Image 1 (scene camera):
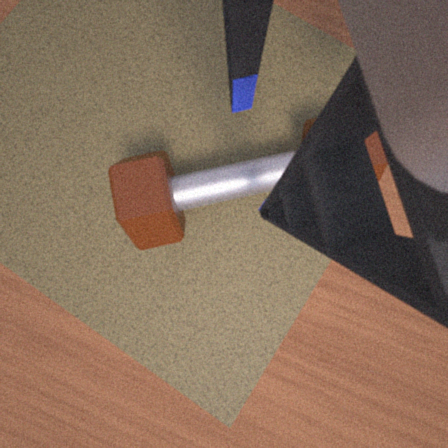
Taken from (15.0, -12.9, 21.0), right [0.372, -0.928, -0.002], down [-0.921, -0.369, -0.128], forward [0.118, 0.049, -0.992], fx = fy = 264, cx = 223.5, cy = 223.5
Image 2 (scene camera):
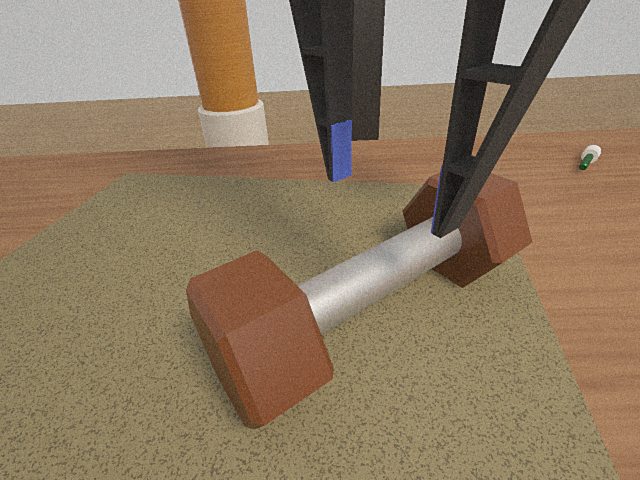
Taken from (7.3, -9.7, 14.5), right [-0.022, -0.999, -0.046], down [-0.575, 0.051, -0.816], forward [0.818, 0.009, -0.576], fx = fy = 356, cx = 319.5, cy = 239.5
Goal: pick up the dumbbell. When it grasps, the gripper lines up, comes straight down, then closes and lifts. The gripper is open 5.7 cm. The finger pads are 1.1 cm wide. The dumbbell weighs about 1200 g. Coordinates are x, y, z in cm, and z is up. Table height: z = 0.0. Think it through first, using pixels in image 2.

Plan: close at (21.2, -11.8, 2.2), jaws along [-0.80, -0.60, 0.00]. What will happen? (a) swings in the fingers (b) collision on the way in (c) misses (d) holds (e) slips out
Open fingertips: (330, 253) and (408, 308)
Their height above the table: 2.2 cm
Way in: clear.
The fingers overlap it by 2.0 cm from their tips.
Width at the pads: 2.3 cm
Once gripped, the pads press on it head-on.
Weight: about 1200 g
Center of mass: (376, 272), 0.1 cm horizontally from the middle of where it's gripped
The pads can hold that.
Answer: d
